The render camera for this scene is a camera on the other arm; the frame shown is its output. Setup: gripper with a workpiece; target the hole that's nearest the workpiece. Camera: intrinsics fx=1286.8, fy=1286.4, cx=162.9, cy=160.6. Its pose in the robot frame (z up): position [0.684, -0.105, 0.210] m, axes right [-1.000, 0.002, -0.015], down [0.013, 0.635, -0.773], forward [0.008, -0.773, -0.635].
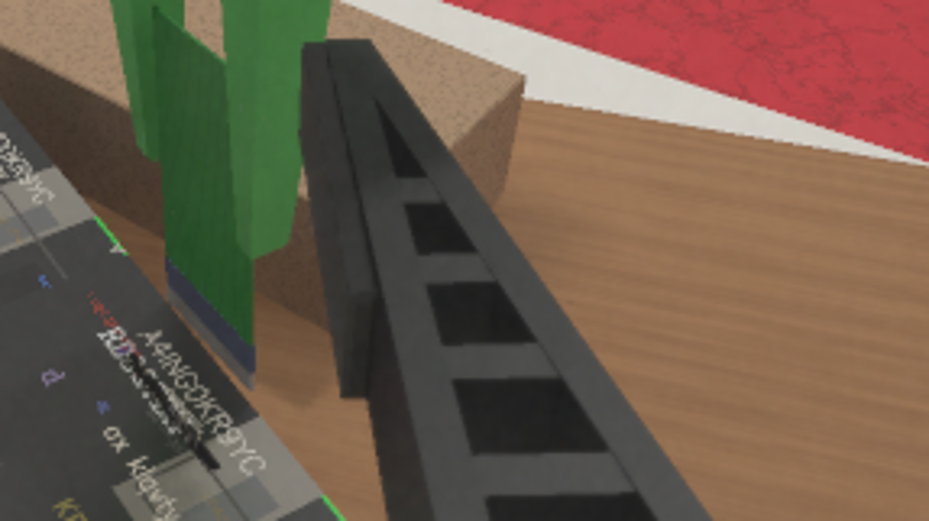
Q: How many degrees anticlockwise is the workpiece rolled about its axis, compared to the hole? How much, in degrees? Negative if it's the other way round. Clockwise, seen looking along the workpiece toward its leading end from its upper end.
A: 0

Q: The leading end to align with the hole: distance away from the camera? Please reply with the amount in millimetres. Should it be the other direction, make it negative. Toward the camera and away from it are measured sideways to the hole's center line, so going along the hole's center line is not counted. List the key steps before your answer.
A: Leading end at (209, 343), hole at (169, 409)
Gap along the axis ≈ 1.1 mm
Pushed straight in, it lands at (209, 347)
Its miss has a component of 62.0 px further from the camera
Scale that way ≈ 4.56 px/mm
Offset = 62.0 / 4.56 = 13.6 mm
So: -13.6

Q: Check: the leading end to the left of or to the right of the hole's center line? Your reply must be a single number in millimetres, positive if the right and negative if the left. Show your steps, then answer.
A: Leading end at (209, 343), hole at (169, 409)
Gap along the axis ≈ 1.1 mm
Pushed straight in, it lands at (209, 347)
Its miss has a component of 40.0 px to the right
Scale that way ≈ 5.97 px/mm
Offset = 40.0 / 5.97 = 6.7 mm
So: 6.7

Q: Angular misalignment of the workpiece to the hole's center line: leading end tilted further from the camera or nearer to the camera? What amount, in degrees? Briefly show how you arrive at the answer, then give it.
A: If it were straight, the workpiece would be seen about 43° from end-on
It's seen about 46° from end-on
Its upper end leans 46 - 43 = 3° further from the camera, so its leading end points nearer to the camera
So: nearer, 3 degrees

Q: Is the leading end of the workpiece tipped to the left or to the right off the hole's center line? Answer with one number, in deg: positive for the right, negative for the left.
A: 2

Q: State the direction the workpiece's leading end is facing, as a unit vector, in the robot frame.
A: [-0.03, 0.07, -1.00]

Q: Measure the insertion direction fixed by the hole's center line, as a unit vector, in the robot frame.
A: [0.00, 0.00, -1.00]

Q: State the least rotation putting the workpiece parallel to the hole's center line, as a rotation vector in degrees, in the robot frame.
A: [-4, -2, 0]

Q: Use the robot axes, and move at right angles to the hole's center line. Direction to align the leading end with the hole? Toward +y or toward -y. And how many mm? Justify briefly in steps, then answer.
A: Move to the right ≈ -6.7 mm, along [-1.00, 0.02, 0.00]
Move further from the camera ≈ -13.6 mm, along [-0.02, -1.00, 0.00]
y: -6.7 × 0.02 + -13.6 × -1.0 = 13.5 mm
So: +y, 13.5 mm

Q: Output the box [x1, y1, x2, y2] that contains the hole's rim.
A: [123, 352, 219, 471]

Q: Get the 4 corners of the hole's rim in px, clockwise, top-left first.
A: (123, 356), (133, 352), (219, 466), (209, 471)

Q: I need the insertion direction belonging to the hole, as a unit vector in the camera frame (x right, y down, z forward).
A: [0.02, 0.77, 0.63]

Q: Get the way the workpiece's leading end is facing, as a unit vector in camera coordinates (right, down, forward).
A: [0.04, 0.81, 0.58]

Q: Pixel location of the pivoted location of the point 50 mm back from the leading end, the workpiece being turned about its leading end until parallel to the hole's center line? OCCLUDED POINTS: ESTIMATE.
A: (212, 109)
